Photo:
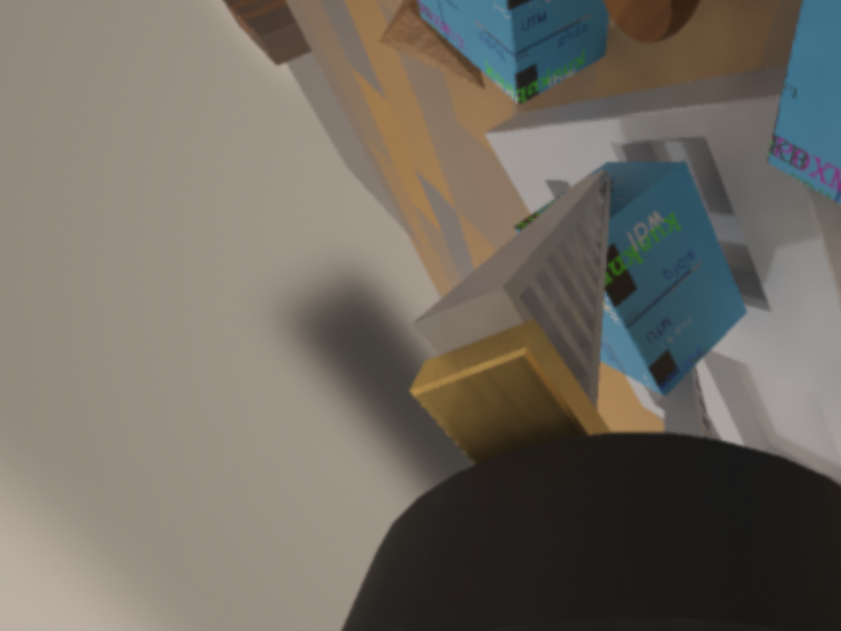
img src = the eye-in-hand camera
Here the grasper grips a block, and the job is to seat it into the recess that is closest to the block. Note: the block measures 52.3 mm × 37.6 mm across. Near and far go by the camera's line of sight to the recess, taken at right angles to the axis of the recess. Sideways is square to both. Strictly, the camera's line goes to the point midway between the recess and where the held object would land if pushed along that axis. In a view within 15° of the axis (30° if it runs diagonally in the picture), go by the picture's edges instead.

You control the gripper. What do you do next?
It's lined up and straight, so slide it straight in.
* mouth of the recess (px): [688, 224]
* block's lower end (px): [676, 234]
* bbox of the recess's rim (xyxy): [615, 143, 765, 306]
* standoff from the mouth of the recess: 6 mm
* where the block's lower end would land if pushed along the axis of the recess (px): [689, 223]
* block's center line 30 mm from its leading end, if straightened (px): [607, 292]
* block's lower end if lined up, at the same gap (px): [675, 235]
